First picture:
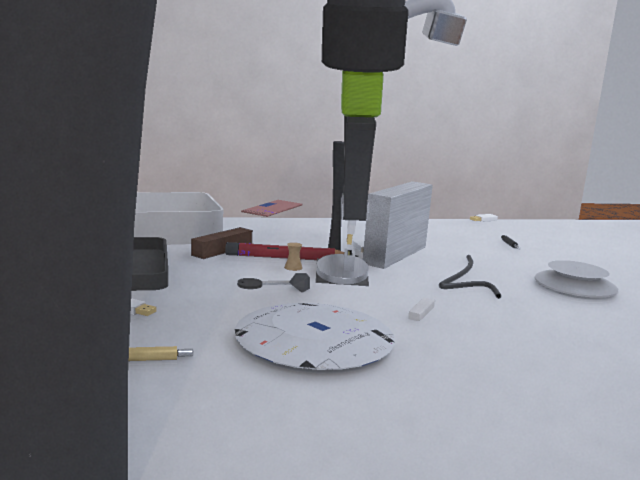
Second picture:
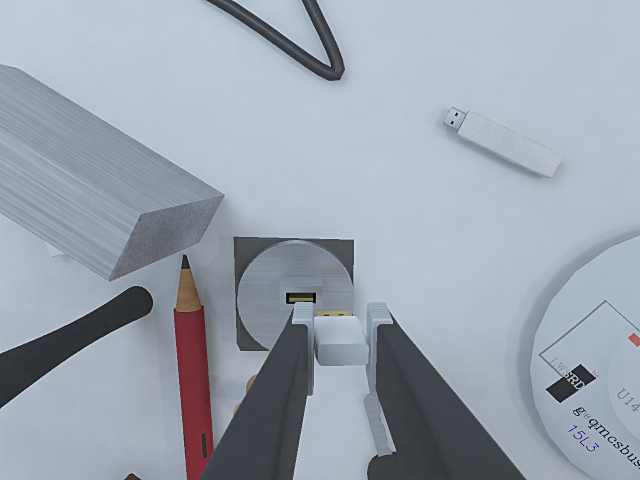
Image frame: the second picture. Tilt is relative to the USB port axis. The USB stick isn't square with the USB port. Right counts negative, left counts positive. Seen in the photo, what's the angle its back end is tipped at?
-2°
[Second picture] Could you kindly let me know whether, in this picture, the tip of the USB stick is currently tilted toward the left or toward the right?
The tip is tilted toward the left.
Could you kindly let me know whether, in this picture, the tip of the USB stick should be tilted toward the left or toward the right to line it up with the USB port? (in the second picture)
The tip should be tilted toward the right.
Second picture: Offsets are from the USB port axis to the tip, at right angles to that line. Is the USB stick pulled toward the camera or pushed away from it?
pushed
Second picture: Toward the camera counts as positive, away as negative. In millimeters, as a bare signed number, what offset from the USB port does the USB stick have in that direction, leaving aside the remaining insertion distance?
-3.0
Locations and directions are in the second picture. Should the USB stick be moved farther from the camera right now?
No
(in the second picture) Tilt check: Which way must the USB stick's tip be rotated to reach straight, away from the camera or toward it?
The tip must be rotated 2° toward the camera.
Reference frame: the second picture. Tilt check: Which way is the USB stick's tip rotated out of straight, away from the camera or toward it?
The tip is rotated 2° away from the camera.
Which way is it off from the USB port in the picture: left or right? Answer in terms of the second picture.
Right
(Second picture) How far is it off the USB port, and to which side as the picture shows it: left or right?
11.9 mm to the right
